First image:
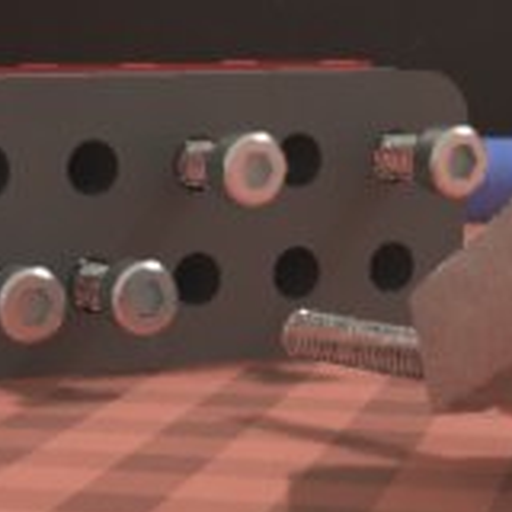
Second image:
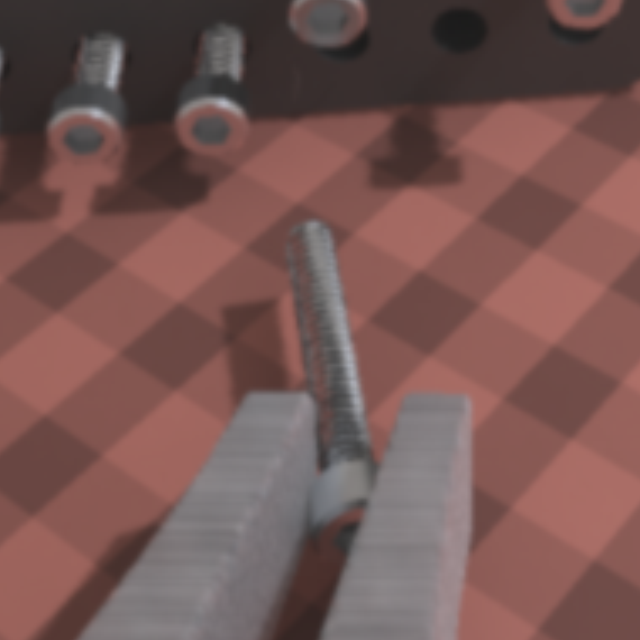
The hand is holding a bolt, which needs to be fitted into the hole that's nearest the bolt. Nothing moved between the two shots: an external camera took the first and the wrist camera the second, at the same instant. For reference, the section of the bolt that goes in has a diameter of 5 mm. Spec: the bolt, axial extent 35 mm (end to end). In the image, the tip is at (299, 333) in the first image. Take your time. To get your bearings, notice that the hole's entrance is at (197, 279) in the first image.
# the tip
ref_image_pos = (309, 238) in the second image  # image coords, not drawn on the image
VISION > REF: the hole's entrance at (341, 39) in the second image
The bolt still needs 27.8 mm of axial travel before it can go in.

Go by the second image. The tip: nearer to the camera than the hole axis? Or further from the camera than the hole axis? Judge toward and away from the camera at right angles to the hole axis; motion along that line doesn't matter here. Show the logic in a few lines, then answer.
The second image: tip at (309, 238), hole at (341, 39)
The first image: tip at (299, 333), hole at (197, 279)
Let g be the gap along the axis, d the offset away from the second image's camera, and s the offset to the right in the second image
s ≈ -2.3 mm
In the second image it looks 19.4 mm out along the axis: 0.61 g + 0.79 d + 0.01 s = 19.4
In the first image it looks 3.2 mm across the axis (down is positive): 0.99 d - 0.12 s = 3.2
Solving: g = 28.0 mm, d = 3.0 mm
Answer: further

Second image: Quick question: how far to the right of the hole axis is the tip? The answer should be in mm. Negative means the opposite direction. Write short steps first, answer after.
Tip at (309, 238), hole at (341, 39)
Gap along the axis ≈ 27.8 mm
Pushed straight in, it lands at (319, 60)
Its miss has a component of 20.6 px to the left
Scale that way ≈ 9.0 px/mm
Offset = 20.6 / 9.0 = 2.3 mm
Answer: -2.3

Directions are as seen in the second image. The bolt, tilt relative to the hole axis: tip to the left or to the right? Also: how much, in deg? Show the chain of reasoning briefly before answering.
Tip at (309, 238)
30 mm back along its center line: (350, 486)
If it were straight, that would be at (294, 492)
The difference has a component of 55.0 px to the right
At about 11.82 px/mm, that's 55.0 / 11.82 = 4.7 mm
Its back end leans asin(4.7 / 30) = 9° that way, so its tip points to the left
Answer: 9 degrees left

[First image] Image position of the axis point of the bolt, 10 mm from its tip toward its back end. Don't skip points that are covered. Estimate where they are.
(364, 345)

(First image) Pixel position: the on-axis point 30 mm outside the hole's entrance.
(333, 308)

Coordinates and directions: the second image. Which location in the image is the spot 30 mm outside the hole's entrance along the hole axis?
(333, 232)

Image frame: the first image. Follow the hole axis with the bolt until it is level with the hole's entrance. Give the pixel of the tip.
(176, 303)

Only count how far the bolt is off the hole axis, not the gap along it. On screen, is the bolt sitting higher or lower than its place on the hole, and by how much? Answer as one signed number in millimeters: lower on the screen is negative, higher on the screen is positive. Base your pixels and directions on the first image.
-3.3 mm

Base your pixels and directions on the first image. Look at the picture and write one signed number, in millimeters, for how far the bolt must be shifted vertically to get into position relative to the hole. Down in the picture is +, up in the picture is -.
-3.3 mm

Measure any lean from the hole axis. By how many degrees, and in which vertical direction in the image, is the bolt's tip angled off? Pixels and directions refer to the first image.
2° down

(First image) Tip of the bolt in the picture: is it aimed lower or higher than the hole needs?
lower
